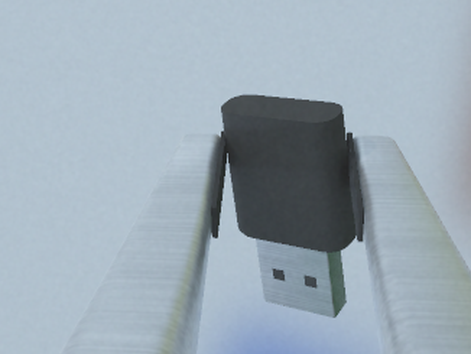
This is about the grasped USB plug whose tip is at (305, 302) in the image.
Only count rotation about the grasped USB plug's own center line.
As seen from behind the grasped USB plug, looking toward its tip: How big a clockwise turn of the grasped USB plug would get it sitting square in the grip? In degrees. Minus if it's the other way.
-26

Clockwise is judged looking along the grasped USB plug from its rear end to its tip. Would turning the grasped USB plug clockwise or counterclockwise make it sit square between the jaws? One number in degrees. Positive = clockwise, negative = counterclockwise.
-26

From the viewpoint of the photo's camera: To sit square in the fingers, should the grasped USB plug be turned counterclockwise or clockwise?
Counterclockwise

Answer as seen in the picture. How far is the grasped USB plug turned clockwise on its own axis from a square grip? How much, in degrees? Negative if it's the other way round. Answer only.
+26
